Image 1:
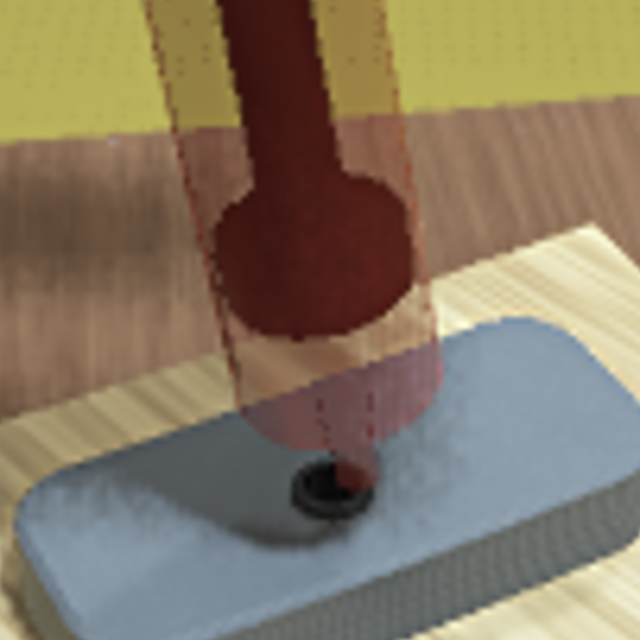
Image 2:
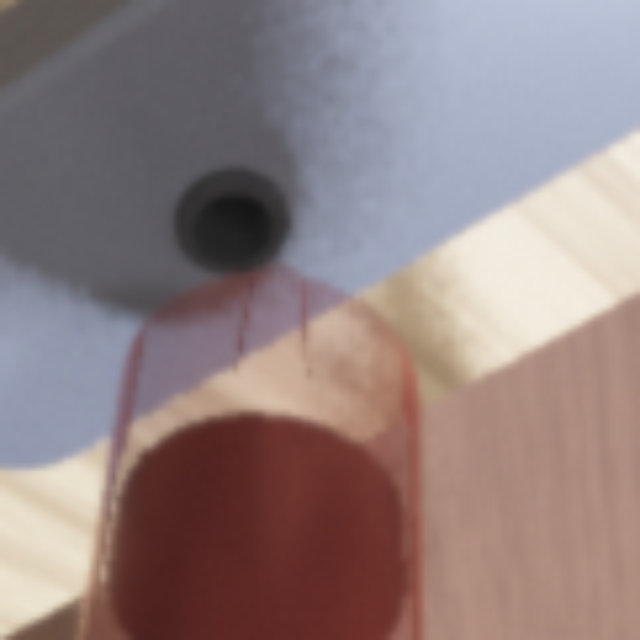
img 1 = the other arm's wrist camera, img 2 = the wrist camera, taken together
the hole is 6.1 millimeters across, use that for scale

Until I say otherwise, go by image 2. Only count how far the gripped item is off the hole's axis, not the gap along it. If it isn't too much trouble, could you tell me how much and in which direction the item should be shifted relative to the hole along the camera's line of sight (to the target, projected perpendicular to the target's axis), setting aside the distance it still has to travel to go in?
3.2 mm toward the camera

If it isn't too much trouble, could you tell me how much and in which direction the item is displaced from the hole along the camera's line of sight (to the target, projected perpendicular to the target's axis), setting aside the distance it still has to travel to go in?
3.2 mm away from the camera

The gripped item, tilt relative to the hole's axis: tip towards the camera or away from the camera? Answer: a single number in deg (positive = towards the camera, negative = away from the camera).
-1

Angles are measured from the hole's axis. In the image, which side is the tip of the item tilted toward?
Right

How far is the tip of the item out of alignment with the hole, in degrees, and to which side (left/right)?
8 degrees, right
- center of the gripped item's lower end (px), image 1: (358, 478)
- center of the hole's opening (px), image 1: (332, 483)
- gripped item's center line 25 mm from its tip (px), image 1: (320, 289)
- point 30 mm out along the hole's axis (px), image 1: (328, 260)
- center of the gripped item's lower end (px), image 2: (277, 286)
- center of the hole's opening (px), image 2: (233, 229)
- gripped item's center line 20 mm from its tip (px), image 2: (264, 461)
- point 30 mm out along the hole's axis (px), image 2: (272, 497)
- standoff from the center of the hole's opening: 3.6 mm
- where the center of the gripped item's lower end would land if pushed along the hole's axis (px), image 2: (272, 258)
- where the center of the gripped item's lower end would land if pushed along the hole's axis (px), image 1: (358, 503)

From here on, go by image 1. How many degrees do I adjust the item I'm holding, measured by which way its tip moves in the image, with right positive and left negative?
-8°

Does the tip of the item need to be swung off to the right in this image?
No.
